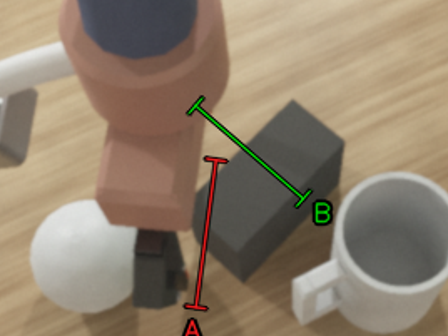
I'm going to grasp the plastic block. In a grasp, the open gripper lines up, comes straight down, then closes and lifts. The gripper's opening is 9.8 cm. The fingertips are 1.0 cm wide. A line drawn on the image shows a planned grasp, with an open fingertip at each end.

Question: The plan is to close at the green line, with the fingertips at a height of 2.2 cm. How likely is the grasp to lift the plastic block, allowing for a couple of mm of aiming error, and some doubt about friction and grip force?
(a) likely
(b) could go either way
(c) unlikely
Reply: c
